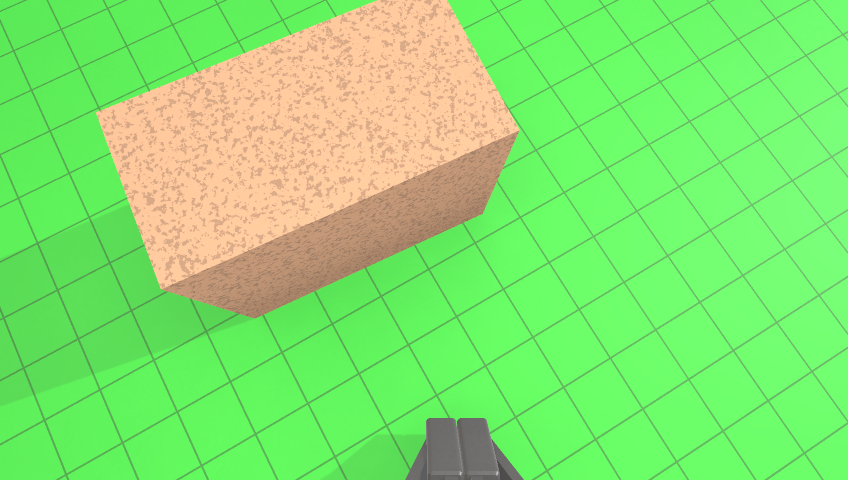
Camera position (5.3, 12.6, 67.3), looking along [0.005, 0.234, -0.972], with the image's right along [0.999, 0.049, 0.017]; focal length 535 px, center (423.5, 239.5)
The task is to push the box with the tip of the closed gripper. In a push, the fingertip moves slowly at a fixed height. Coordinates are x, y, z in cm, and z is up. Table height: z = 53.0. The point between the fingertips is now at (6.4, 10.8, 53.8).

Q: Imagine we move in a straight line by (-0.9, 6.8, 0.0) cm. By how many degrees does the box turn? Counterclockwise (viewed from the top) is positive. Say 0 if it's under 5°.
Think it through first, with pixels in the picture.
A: The push goes from (455, 447) to (432, 176).
In the picture, it goes mostly up.
The center of mass is at (331, 174). Projected to the push's height, it's at (342, 199).
The push's line passes right of the center of mass.
Pushing up, right of the center of mass, turns it counterclockwise.
Answer: 32

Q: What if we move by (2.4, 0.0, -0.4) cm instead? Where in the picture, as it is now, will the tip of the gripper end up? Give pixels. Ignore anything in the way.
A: (552, 449)

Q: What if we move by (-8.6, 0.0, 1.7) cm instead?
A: (48, 438)

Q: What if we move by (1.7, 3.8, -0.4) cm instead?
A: (522, 293)

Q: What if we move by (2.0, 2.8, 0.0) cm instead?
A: (538, 333)

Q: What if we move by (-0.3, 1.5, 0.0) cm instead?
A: (445, 382)
